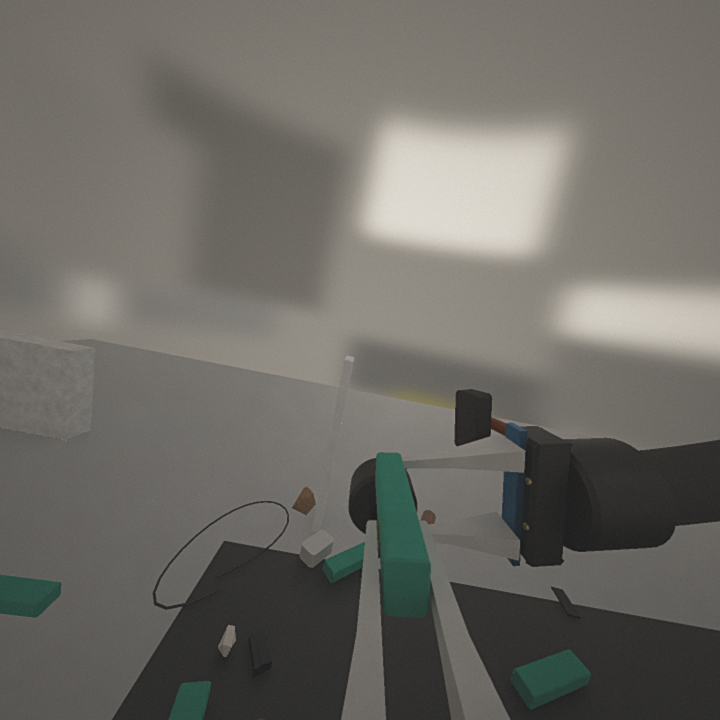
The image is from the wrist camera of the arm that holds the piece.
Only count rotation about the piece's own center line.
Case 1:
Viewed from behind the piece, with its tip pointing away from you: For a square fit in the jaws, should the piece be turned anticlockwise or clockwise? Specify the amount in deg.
anticlockwise, 2°
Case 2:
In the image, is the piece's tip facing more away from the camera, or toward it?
away
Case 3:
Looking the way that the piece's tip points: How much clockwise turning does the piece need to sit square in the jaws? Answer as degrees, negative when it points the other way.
-2
